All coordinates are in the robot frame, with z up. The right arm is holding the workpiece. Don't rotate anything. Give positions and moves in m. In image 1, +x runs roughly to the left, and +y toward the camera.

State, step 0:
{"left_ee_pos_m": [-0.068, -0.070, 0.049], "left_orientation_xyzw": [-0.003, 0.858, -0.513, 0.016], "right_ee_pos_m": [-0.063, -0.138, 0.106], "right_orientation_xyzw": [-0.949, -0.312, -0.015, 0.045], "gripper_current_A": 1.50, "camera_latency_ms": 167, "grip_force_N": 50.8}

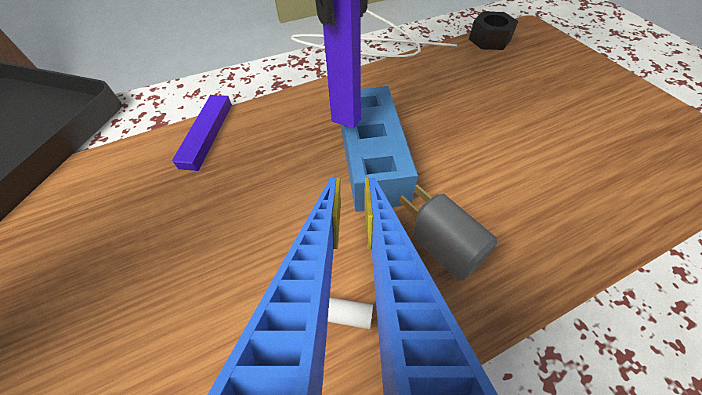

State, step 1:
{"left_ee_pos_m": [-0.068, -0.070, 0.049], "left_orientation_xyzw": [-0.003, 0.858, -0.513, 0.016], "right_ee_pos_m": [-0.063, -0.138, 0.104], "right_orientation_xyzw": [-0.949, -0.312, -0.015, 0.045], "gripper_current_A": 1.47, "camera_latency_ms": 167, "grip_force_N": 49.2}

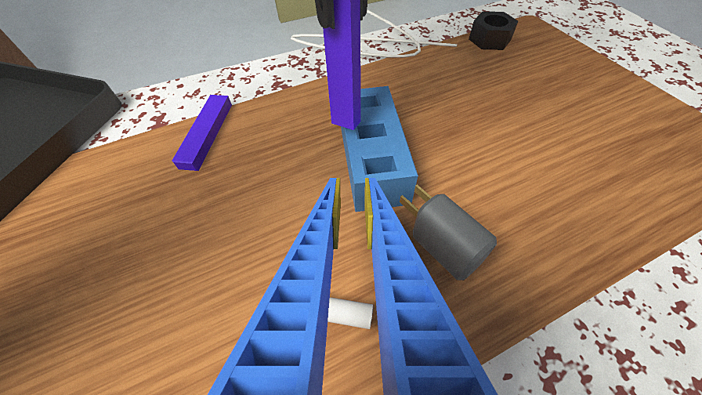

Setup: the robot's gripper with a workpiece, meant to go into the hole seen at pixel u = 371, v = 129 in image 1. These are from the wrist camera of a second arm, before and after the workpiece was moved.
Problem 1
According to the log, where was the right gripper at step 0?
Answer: [-0.063, -0.138, 0.106]
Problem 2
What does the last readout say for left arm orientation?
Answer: [-0.003, 0.858, -0.513, 0.016]
